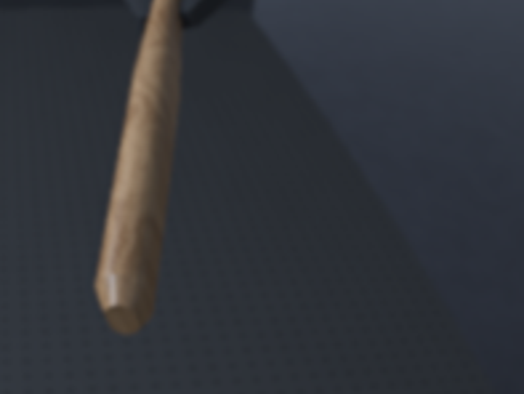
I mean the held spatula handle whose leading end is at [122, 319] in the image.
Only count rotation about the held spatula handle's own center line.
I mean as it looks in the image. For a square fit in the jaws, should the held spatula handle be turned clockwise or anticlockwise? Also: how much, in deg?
0 degrees
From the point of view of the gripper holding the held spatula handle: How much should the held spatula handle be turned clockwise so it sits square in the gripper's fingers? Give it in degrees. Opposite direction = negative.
0
